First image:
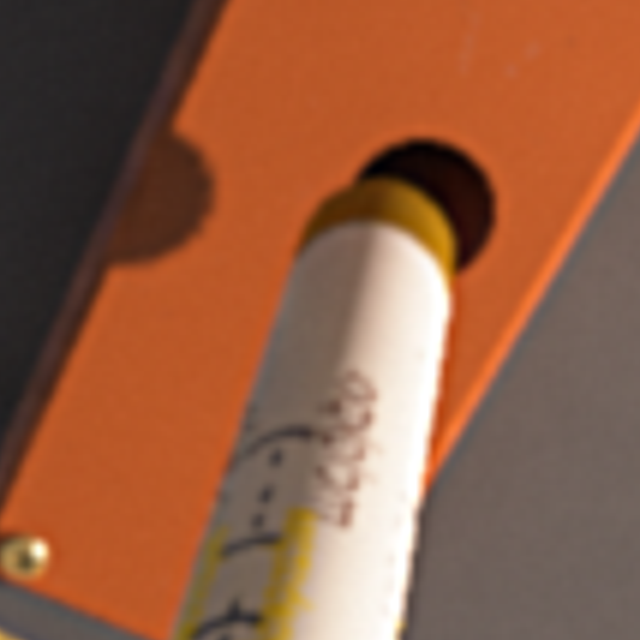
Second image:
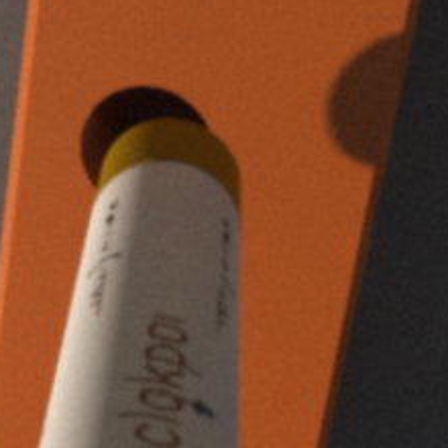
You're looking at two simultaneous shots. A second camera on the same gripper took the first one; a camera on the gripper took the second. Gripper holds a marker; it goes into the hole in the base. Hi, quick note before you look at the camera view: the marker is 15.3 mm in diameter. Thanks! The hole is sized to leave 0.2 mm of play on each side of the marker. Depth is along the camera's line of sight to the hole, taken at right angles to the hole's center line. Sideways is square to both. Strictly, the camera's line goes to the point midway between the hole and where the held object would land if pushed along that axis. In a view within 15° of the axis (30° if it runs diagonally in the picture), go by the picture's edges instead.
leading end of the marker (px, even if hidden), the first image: (375, 254)
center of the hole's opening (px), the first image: (420, 213)
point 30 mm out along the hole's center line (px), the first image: (415, 347)
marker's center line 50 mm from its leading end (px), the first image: (326, 462)
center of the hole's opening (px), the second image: (147, 151)
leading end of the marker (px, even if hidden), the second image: (171, 181)
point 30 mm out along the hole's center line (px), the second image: (107, 232)
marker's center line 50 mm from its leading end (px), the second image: (146, 400)
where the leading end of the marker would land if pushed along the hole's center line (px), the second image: (184, 150)
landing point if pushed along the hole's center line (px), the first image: (379, 203)

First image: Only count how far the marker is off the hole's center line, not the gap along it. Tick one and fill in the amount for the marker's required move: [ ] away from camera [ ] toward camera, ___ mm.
Away from camera, 1 mm

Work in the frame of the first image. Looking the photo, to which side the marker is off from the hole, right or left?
Left

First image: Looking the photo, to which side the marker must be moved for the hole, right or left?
Right

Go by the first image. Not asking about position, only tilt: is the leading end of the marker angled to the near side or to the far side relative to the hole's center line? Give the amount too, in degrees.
far side, 5.4 degrees

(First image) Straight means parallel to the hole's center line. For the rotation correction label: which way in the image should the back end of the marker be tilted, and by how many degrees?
Right, 3.1°

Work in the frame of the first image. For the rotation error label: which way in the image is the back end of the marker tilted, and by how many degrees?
Left, 3.1°

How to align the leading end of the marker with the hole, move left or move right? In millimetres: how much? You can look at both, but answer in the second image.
left, 4 mm

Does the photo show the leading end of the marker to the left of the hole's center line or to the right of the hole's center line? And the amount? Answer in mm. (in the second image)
right, 4 mm

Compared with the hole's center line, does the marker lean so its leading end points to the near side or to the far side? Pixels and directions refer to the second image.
near side

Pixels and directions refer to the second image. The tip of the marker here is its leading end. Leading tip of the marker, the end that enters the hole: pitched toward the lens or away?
Toward the lens
